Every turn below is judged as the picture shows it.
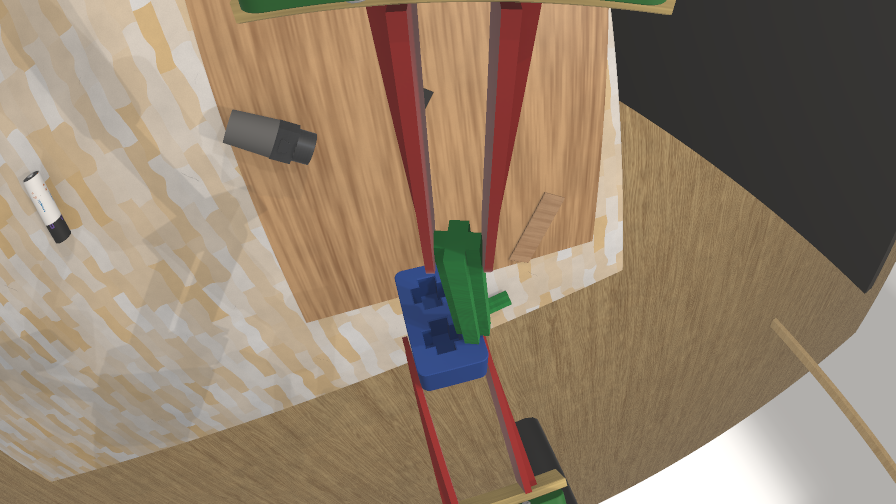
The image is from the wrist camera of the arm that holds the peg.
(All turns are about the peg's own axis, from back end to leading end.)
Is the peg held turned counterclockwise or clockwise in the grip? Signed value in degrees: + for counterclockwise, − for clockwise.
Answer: -8
